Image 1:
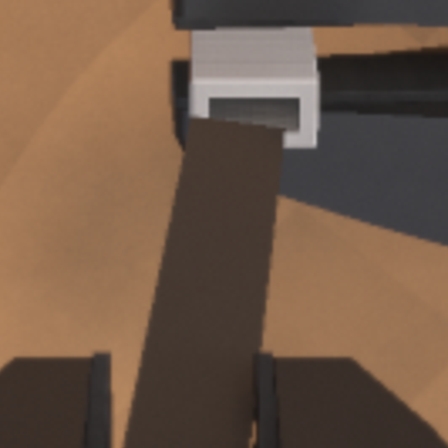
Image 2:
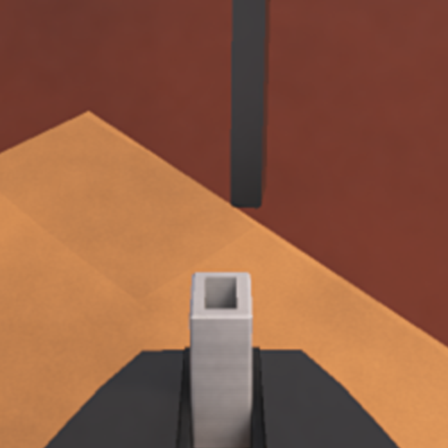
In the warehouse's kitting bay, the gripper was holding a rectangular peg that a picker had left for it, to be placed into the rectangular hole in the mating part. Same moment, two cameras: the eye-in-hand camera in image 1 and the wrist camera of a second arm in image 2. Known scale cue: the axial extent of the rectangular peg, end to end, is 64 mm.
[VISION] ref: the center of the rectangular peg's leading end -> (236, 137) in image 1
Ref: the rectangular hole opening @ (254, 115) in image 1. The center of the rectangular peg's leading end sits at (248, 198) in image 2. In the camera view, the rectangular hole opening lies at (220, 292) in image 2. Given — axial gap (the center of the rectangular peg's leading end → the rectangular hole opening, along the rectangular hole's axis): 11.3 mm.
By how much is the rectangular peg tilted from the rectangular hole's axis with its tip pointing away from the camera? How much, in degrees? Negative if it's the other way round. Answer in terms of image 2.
-5.0

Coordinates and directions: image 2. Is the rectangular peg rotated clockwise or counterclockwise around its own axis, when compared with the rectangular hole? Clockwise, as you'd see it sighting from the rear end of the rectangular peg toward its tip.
Clockwise

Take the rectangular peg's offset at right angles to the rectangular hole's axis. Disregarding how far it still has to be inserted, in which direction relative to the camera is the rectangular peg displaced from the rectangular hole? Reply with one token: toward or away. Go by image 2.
away

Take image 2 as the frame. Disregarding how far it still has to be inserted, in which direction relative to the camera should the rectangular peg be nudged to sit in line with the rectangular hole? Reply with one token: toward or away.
toward

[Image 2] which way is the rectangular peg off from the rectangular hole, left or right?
right

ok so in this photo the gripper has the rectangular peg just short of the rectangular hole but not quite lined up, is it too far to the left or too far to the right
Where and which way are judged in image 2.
too far to the right
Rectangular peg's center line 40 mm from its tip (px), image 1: (198, 381)
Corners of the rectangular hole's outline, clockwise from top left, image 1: (208, 97), (300, 97), (299, 133), (208, 133)
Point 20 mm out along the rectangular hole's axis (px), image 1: (260, 217)
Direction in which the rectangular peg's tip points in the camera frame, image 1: [0.09, -0.47, 0.88]
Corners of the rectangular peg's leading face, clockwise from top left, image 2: (239, 189), (262, 190), (257, 208), (233, 207)
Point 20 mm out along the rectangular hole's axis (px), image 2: (219, 132)
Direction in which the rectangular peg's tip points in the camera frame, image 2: [-0.01, 0.94, 0.33]
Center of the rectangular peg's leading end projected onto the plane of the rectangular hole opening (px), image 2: (248, 285)
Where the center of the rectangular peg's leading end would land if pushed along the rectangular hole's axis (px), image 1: (234, 83)

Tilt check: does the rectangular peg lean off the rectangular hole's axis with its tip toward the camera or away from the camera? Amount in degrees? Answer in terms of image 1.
Away, 1.1°
